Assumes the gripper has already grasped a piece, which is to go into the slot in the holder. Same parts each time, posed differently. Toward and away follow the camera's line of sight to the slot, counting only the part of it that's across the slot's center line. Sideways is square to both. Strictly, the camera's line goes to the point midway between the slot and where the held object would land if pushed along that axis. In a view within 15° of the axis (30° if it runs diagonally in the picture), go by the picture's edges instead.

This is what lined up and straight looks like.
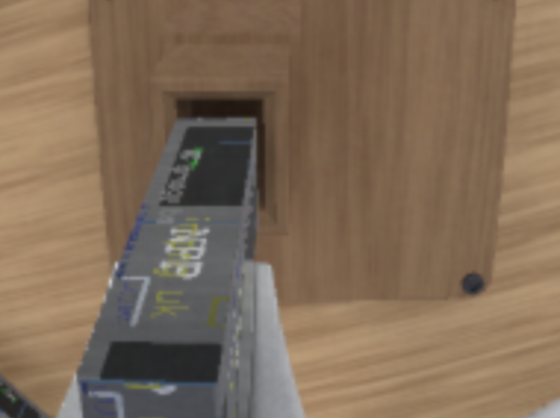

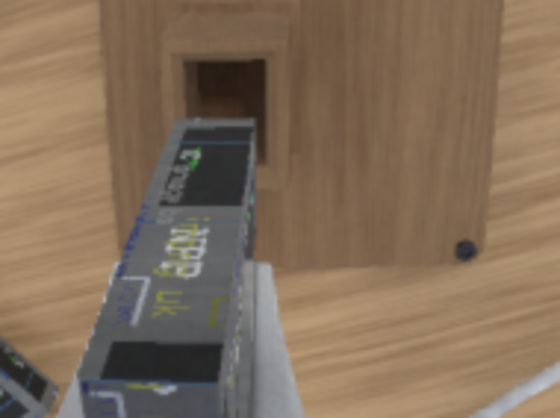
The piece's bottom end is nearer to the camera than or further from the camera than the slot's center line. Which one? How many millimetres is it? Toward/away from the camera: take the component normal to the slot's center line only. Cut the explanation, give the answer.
Further, 3.5 mm

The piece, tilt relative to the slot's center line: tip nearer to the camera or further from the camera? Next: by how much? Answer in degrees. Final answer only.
Further, 0.1 deg

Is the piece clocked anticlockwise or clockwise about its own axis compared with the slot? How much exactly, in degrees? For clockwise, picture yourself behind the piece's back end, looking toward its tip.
0.0 deg

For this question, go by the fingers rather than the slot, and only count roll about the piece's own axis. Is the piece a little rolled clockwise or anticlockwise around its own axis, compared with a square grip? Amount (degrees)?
0.0 deg

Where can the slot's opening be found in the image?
x=225, y=117

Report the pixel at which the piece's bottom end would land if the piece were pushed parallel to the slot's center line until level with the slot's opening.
x=225, y=135

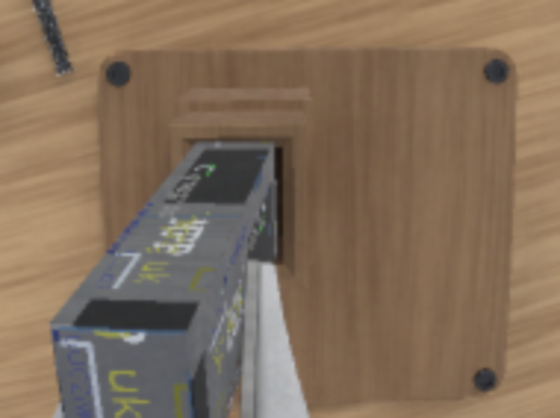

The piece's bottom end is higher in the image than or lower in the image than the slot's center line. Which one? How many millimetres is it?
Higher, 2.6 mm

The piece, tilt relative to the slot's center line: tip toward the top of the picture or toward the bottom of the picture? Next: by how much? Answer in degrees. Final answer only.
Up, 5.7 deg

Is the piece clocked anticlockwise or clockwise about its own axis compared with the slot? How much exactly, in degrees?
Anticlockwise, 1.1 deg

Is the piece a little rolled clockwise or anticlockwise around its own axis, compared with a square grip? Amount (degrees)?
Anticlockwise, 1.6 deg

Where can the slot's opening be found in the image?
x=238, y=209

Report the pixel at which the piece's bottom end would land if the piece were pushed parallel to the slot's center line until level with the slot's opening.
x=237, y=194

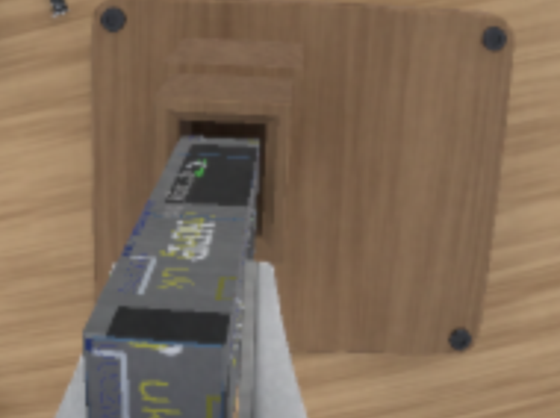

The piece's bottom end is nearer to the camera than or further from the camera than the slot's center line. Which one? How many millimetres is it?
Further, 0.2 mm

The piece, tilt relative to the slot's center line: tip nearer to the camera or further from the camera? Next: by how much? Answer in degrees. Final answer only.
Further, 0.1 deg

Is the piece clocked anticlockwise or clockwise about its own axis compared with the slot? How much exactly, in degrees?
0.0 deg

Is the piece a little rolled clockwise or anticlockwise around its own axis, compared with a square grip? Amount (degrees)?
Clockwise, 2.9 deg

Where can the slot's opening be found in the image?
x=220, y=183

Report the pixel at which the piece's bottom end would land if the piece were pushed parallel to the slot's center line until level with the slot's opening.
x=220, y=184

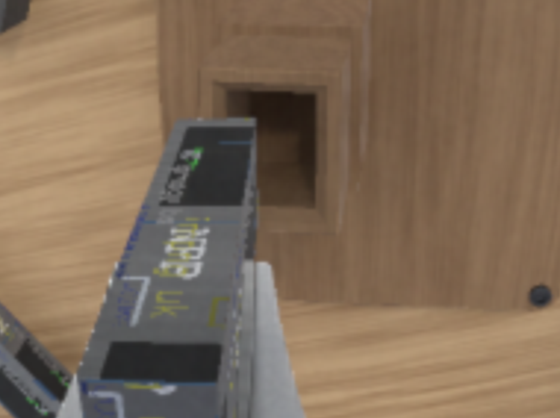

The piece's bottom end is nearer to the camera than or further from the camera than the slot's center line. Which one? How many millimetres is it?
Further, 6.0 mm

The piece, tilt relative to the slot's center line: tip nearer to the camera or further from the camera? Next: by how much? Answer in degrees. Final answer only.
Further, 3.1 deg

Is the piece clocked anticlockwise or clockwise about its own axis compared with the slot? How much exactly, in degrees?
0.0 deg

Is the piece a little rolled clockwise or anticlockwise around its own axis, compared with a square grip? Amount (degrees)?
0.0 deg

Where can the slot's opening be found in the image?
x=269, y=154

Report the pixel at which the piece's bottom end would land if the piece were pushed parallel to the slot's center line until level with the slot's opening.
x=220, y=166

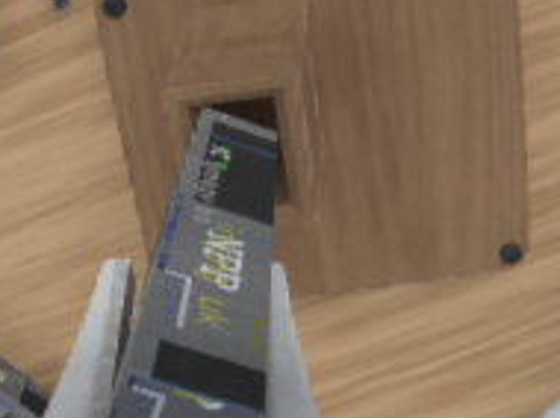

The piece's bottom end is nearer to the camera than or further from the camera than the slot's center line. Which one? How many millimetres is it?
Nearer, 1.2 mm

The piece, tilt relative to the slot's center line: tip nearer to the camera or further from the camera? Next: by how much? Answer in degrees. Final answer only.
Nearer, 0.6 deg

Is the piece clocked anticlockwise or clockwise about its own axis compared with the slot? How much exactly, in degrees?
Clockwise, 28.6 deg

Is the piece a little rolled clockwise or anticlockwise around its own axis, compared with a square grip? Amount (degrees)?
Clockwise, 21.0 deg

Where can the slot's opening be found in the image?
x=239, y=160

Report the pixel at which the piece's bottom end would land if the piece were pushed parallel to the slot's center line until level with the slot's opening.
x=225, y=151

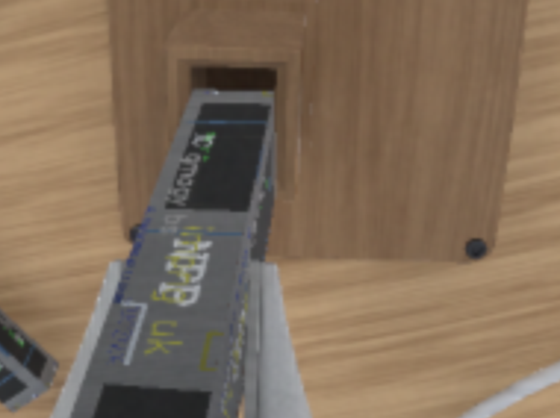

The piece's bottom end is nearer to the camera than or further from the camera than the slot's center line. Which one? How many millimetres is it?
Nearer, 2.2 mm

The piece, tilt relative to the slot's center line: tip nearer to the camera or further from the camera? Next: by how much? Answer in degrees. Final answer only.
Nearer, 5.1 deg

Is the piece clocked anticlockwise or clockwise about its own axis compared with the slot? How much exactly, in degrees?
Anticlockwise, 1.8 deg

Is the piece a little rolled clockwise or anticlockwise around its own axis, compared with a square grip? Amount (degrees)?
Anticlockwise, 0.3 deg

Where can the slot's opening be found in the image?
x=231, y=126

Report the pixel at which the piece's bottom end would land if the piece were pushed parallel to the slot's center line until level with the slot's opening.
x=241, y=117

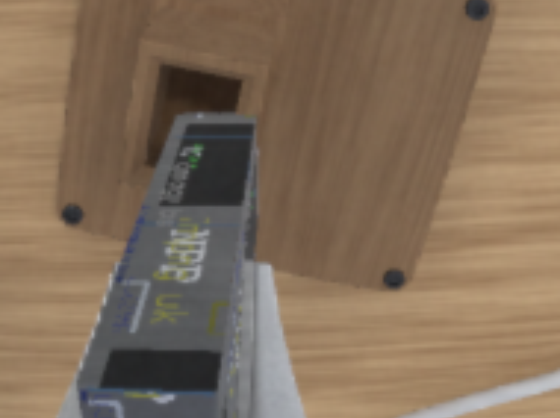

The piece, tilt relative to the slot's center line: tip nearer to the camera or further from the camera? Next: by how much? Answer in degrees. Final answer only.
Further, 2.0 deg

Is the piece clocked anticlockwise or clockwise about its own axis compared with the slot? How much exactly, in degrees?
Anticlockwise, 12.4 deg

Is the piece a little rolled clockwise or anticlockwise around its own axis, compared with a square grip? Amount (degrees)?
0.0 deg

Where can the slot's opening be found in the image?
x=190, y=128

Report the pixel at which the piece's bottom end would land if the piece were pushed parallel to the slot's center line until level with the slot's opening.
x=226, y=132
